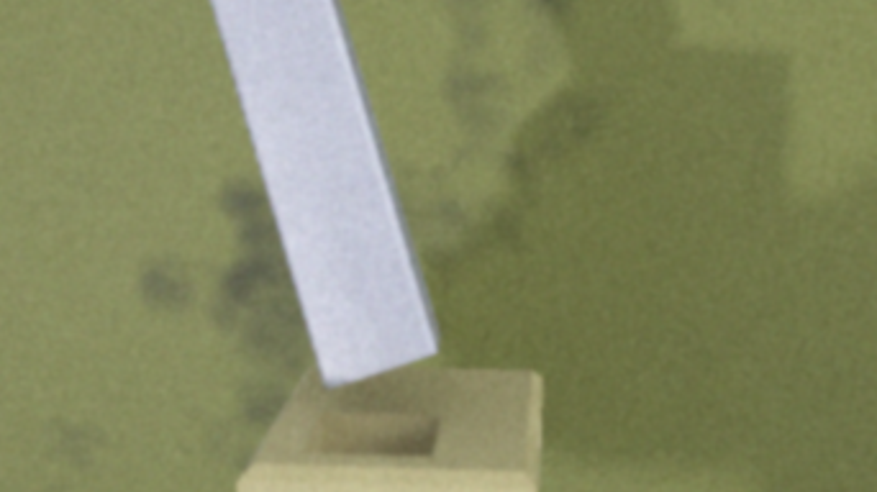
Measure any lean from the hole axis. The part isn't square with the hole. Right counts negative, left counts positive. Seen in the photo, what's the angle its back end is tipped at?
19°
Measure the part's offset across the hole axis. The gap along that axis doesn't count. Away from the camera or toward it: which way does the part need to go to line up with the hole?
toward
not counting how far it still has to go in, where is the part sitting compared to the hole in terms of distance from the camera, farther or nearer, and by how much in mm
farther, 7 mm
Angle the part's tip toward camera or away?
away
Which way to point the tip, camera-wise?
Away from the camera.
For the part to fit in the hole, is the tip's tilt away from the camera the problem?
No
